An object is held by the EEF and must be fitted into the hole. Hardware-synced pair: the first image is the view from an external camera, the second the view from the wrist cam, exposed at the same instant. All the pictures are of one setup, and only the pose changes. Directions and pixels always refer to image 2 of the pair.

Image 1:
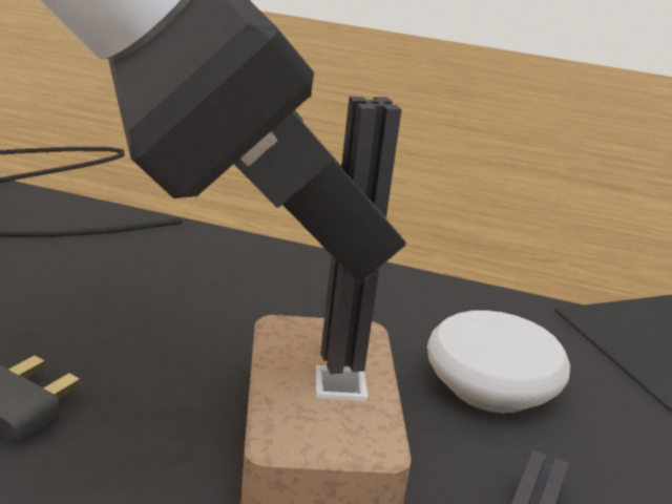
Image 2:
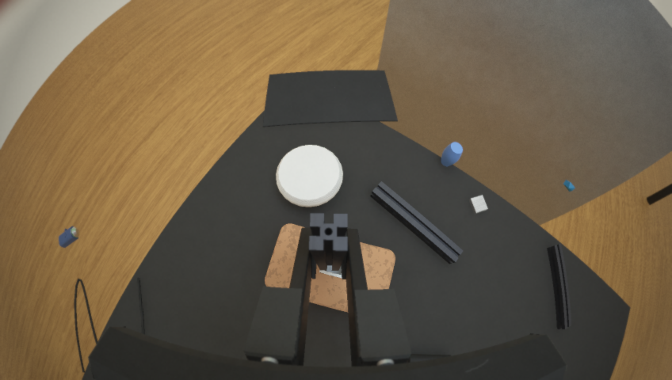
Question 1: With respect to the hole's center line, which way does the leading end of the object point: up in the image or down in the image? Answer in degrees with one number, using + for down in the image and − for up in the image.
0
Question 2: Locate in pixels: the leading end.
(329, 261)
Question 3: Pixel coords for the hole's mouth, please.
(334, 263)

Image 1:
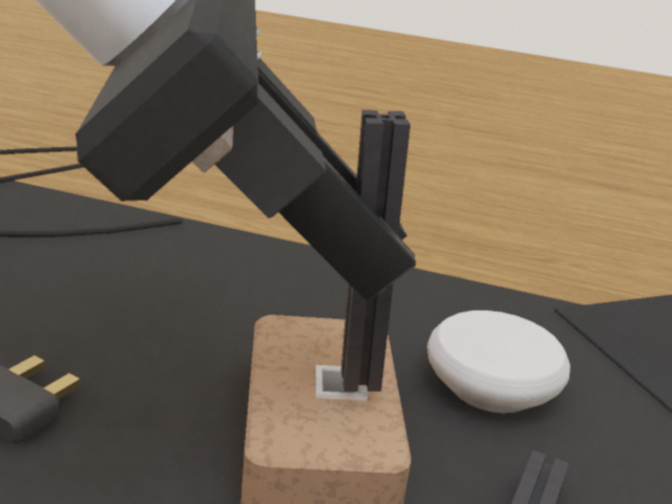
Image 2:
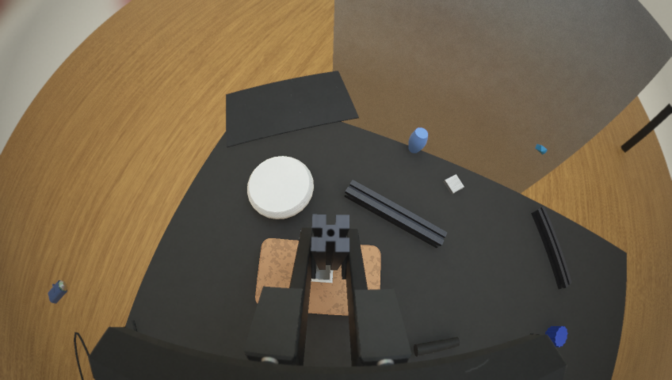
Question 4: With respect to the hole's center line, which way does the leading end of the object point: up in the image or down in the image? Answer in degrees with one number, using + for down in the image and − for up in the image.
-2
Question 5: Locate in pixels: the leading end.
(328, 261)
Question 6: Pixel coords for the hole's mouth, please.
(320, 269)

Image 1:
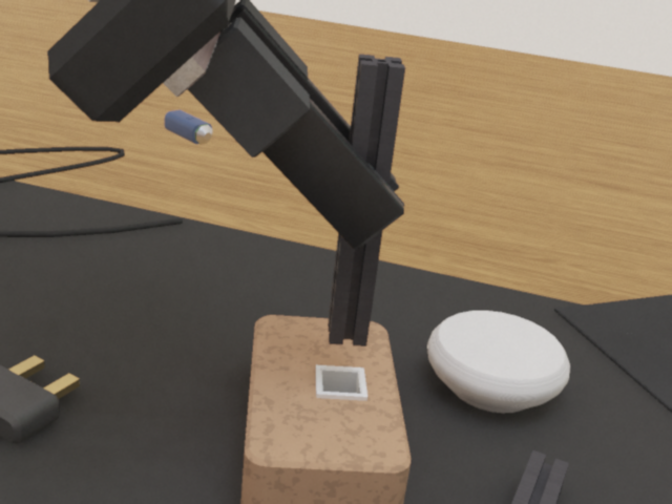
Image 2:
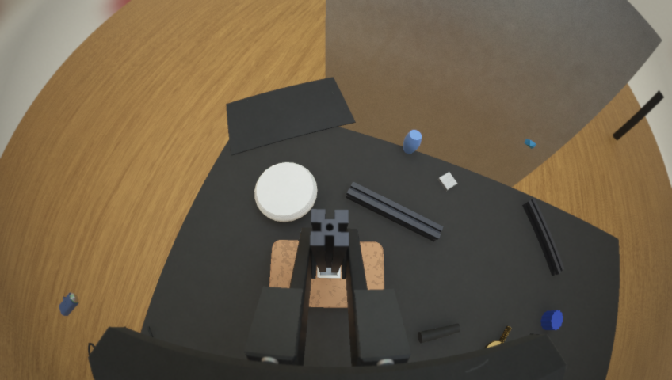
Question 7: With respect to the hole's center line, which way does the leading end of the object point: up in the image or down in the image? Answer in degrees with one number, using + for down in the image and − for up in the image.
0
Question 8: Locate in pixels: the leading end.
(328, 263)
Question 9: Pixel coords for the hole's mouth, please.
(328, 266)
